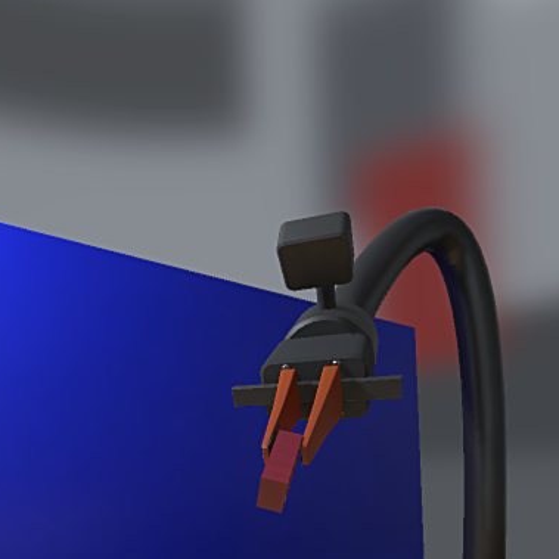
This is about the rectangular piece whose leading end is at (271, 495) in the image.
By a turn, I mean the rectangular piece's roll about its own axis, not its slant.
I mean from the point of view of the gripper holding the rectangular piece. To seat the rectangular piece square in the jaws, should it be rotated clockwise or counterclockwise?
clockwise
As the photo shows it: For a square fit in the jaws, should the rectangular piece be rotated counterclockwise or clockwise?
counterclockwise
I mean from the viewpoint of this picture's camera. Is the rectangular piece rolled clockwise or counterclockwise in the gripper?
clockwise
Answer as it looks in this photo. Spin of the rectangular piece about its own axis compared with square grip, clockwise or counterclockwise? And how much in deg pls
17° clockwise
